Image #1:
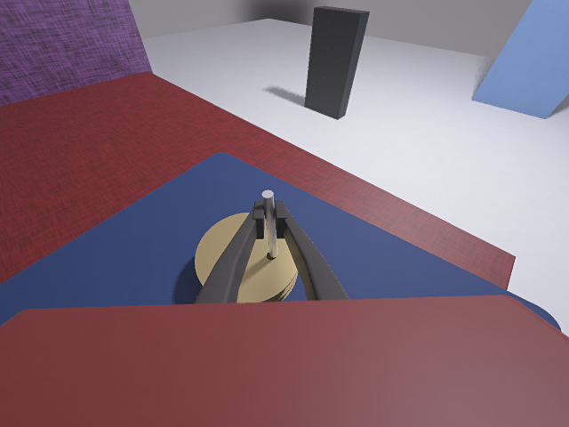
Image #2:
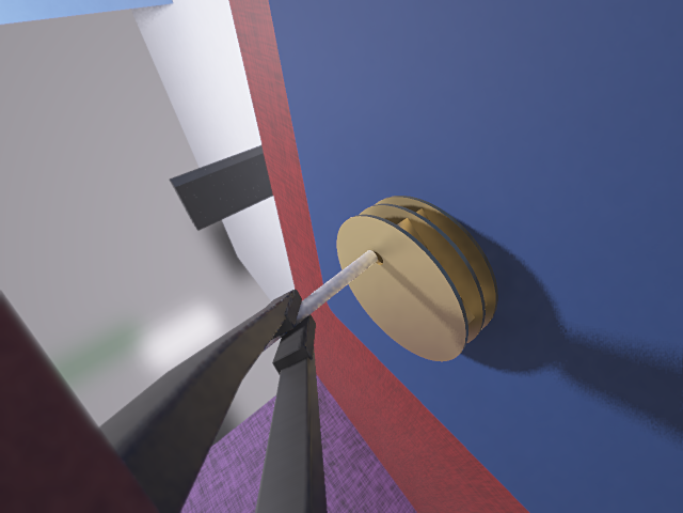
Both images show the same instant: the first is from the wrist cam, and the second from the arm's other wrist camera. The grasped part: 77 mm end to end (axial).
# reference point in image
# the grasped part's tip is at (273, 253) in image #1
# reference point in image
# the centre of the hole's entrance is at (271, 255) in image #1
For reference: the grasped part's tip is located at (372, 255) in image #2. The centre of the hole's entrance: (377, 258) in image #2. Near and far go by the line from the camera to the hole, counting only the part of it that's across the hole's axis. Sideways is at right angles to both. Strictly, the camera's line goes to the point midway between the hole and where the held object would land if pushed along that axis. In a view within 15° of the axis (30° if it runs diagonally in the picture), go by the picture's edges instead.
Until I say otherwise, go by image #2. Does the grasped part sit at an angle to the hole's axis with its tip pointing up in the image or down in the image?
Up
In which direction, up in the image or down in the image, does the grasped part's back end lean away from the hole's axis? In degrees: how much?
Down, 3°
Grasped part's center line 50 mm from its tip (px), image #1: (270, 219)
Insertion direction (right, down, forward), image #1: [-0.01, 0.69, 0.73]
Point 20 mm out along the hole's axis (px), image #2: (351, 276)
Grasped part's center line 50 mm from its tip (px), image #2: (304, 309)
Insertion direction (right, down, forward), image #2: [0.78, -0.48, 0.40]
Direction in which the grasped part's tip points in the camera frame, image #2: [0.75, -0.53, 0.39]
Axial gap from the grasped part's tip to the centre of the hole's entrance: 1.3 mm
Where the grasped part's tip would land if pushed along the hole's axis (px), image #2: (374, 254)
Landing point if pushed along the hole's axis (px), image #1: (273, 254)
